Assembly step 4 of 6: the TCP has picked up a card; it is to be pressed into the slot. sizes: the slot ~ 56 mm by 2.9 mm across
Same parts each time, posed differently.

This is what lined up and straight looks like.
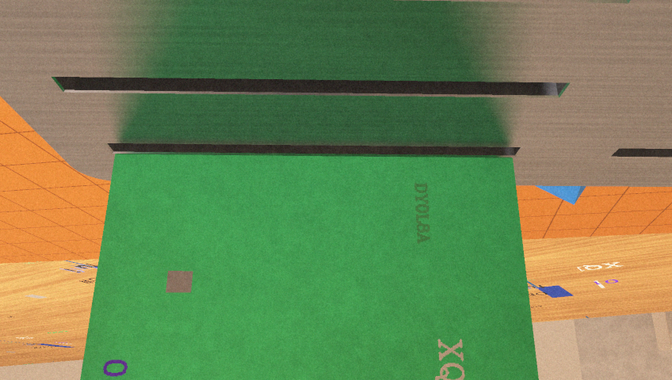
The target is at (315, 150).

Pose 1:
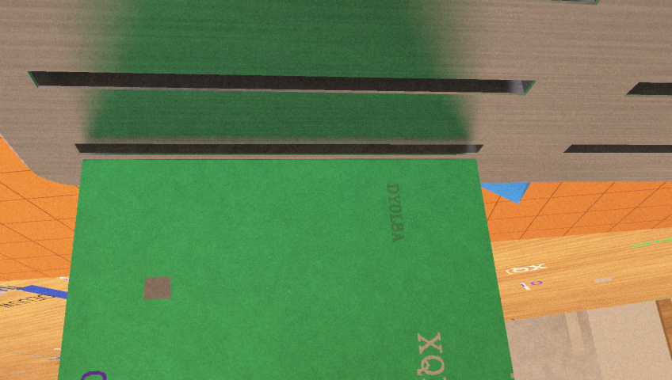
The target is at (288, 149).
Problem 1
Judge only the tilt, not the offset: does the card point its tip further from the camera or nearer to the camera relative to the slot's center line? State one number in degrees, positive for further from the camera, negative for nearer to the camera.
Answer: 0.0

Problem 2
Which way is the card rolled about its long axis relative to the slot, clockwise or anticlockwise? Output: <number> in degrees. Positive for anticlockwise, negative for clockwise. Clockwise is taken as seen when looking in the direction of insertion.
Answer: 0.0

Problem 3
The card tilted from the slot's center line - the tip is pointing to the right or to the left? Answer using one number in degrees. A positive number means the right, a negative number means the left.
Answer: 0.0
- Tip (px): (288, 159)
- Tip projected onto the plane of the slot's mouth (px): (288, 150)

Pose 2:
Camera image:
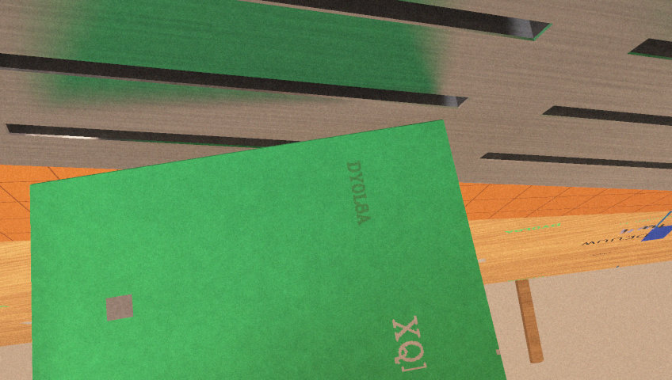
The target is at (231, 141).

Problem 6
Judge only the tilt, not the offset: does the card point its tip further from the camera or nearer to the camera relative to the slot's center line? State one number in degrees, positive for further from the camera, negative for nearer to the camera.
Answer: -1.1

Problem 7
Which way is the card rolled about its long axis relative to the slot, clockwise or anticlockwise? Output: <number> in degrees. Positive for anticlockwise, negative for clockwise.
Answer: 19.3

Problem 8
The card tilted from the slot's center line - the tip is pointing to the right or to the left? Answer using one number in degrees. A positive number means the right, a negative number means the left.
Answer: -4.9
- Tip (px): (240, 151)
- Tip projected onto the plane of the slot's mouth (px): (239, 124)

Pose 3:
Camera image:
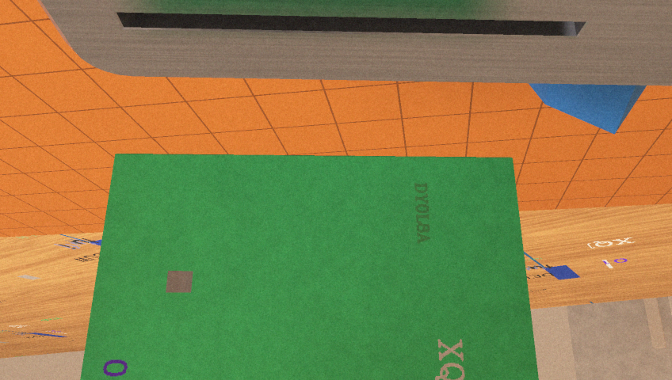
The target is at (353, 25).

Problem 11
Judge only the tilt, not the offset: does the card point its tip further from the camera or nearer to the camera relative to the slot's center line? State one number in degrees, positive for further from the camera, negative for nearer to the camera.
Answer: 0.0

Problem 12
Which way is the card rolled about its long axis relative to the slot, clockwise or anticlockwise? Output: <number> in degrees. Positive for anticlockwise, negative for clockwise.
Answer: 0.6

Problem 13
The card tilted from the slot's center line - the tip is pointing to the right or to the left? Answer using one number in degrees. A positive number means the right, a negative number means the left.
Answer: 0.0
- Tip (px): (314, 156)
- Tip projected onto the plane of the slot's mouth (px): (316, 87)

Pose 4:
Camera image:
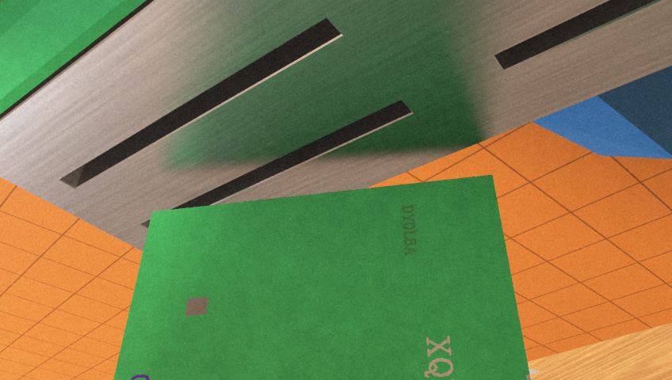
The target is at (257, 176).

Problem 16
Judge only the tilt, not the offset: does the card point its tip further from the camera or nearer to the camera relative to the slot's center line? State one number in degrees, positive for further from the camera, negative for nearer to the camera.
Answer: -0.1

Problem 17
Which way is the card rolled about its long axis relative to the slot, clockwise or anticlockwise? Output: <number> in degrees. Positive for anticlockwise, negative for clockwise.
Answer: -25.9

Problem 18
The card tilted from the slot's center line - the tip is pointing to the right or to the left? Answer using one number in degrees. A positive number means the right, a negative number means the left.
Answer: -2.0
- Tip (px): (314, 194)
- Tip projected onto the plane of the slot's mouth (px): (316, 176)

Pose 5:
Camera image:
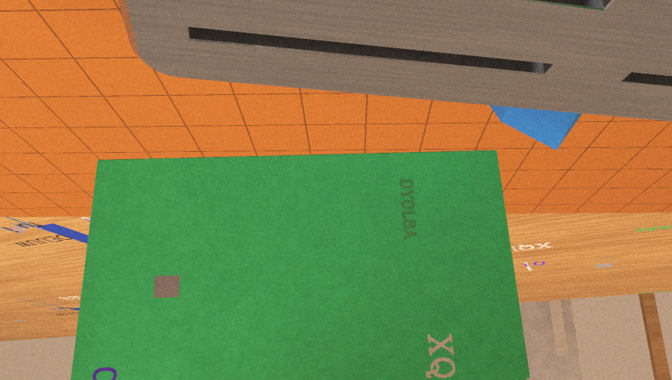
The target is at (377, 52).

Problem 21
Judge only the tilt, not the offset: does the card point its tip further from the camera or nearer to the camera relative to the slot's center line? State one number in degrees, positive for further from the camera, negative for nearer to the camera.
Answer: -0.3

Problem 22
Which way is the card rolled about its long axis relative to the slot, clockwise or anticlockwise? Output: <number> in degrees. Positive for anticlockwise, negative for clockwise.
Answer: 8.5

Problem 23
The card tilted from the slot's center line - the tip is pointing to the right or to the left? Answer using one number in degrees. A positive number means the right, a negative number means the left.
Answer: -2.1
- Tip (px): (299, 155)
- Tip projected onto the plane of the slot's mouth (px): (302, 42)

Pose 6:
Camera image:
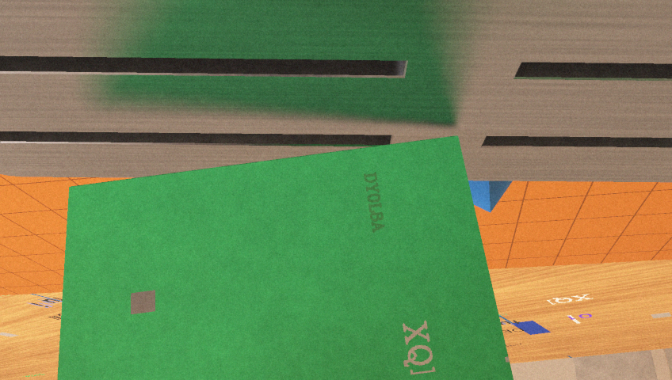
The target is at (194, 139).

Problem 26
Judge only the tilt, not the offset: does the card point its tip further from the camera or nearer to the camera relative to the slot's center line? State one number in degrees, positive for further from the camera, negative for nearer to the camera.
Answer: -1.8

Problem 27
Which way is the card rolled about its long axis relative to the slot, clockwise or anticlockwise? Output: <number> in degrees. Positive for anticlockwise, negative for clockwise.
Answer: 4.2

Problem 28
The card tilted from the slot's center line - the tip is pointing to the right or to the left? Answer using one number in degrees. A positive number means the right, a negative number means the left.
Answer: -7.5
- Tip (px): (263, 161)
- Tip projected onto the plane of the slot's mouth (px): (265, 137)

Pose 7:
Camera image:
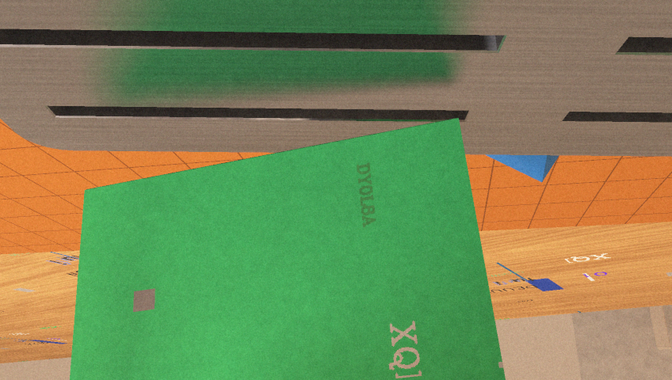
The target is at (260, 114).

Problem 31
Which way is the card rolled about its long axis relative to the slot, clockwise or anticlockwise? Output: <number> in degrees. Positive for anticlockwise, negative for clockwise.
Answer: 15.9

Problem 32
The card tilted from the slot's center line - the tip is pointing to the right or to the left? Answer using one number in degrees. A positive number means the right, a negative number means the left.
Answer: -4.9
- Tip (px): (259, 156)
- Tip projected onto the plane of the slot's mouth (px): (261, 124)
